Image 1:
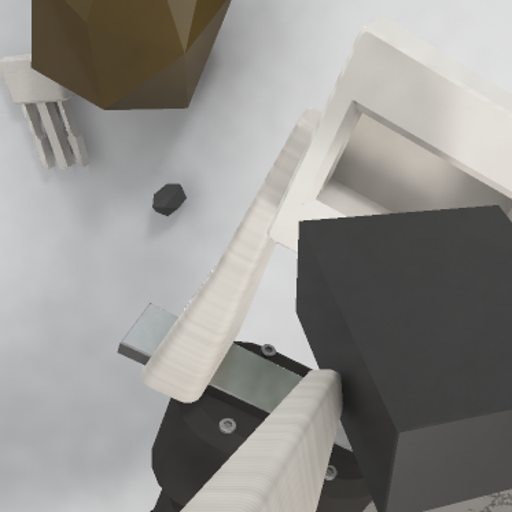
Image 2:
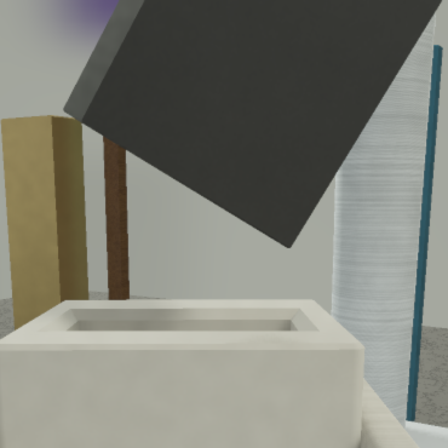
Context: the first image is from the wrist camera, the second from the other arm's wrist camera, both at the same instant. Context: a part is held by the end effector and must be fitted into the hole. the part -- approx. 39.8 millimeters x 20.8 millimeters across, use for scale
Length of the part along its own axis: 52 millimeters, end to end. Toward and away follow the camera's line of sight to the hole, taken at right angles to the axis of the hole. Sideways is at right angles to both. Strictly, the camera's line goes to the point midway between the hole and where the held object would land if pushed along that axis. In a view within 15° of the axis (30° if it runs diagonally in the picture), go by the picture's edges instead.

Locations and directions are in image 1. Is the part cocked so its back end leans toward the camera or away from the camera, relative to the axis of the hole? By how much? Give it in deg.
away, 7 deg
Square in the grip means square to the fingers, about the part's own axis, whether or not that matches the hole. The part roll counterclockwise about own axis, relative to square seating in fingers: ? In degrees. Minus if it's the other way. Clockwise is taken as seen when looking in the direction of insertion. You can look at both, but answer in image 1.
-13
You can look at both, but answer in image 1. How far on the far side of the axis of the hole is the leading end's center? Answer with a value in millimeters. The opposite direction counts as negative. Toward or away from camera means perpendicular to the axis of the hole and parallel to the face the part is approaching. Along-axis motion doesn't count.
+2.6
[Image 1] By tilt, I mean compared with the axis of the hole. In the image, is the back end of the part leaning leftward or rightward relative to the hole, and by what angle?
Rightward, 30°
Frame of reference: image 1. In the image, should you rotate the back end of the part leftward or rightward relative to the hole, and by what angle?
Leftward, 30°
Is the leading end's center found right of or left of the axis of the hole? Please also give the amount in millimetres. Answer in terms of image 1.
left, 1.0 mm
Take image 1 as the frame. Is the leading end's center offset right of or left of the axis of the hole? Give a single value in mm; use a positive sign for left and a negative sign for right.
+1.0
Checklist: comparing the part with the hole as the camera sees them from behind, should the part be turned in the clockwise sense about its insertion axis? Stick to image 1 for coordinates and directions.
Yes
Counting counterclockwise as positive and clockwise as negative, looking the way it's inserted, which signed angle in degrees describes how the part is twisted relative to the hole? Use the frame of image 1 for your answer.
22°
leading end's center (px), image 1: (397, 256)
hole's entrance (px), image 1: (419, 206)
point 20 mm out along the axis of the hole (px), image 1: (409, 239)
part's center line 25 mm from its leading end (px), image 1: (445, 339)
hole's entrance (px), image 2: (182, 318)
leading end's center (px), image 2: (176, 180)
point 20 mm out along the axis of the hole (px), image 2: (180, 204)
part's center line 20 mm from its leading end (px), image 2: (237, 71)
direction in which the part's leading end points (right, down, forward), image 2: [-0.51, 0.84, 0.19]
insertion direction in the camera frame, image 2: [0.00, 0.98, 0.21]
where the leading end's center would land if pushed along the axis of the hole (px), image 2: (178, 321)
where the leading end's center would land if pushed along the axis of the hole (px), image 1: (411, 215)
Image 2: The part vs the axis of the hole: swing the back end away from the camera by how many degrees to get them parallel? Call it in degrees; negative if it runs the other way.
+2
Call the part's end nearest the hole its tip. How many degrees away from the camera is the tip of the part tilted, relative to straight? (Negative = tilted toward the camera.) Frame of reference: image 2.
2°
